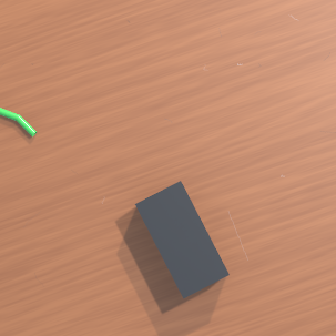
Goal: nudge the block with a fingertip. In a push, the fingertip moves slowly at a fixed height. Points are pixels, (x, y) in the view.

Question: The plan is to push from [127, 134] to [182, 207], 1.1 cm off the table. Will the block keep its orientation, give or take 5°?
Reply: No.
